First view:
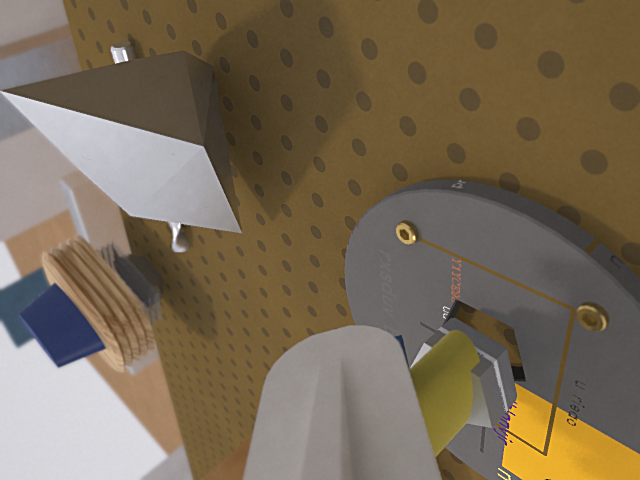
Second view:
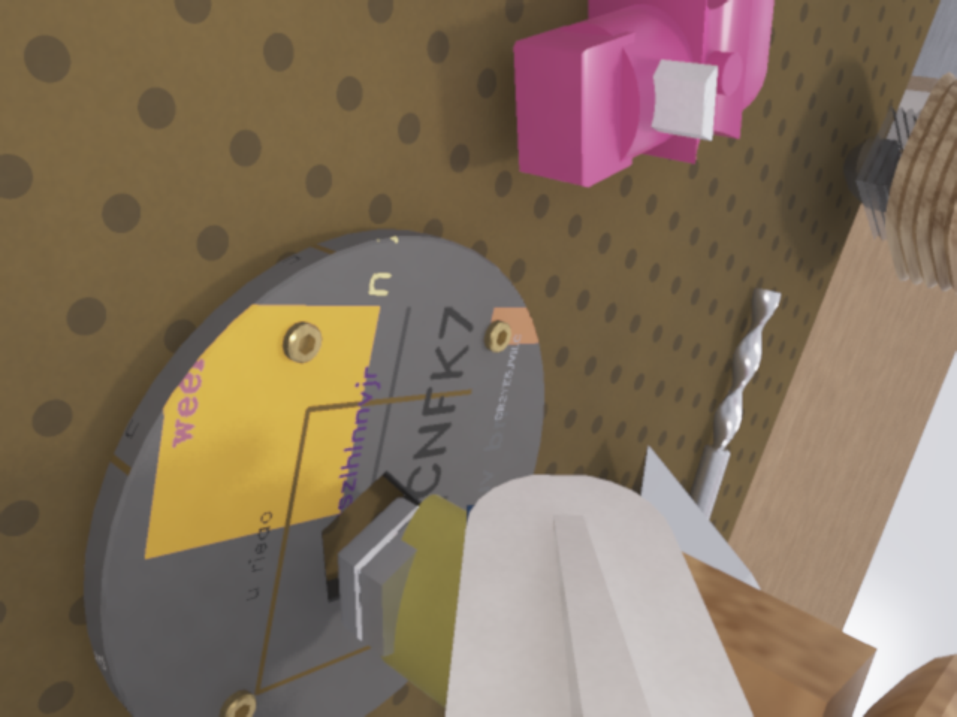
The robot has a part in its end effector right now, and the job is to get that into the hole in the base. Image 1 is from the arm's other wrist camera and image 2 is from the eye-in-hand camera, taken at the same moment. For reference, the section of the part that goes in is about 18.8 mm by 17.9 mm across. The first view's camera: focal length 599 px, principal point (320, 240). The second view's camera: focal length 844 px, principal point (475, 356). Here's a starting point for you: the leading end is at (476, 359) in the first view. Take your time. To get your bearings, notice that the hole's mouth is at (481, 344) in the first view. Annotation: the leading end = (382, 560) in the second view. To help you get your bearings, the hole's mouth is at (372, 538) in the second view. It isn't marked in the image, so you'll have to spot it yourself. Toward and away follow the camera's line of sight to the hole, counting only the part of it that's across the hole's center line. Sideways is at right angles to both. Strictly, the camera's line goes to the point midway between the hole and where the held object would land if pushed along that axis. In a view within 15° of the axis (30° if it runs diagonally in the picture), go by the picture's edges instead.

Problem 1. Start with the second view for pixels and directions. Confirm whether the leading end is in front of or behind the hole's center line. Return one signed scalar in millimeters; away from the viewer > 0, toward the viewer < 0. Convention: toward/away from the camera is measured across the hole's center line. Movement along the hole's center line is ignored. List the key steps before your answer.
The second view: leading end at (382, 560), hole at (372, 538)
The first view: leading end at (476, 359), hole at (481, 344)
Let g be the gap along the axis, d the offset away from the second view's camera, and s the offset downward in the second view
s ≈ 1.8 mm
In the second view it looks 2.8 mm out along the axis: 0.8 g + 0.61 d - 0.01 s = 2.8
In the first view it looks 1.3 mm across the axis (right is positive): -0.99 d + 0.16 s = 1.3
Solving: g = 4.3 mm, d = -1.0 mm
=> -1.0
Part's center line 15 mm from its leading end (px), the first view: (427, 409)
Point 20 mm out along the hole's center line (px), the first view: (417, 408)
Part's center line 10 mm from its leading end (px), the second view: (434, 595)
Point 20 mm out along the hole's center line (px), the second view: (475, 606)
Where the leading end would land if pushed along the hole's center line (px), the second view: (361, 546)
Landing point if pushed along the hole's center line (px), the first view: (489, 345)
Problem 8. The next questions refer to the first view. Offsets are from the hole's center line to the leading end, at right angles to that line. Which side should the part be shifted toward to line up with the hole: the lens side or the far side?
the far side
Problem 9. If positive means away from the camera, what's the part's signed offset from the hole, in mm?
-1.6 mm
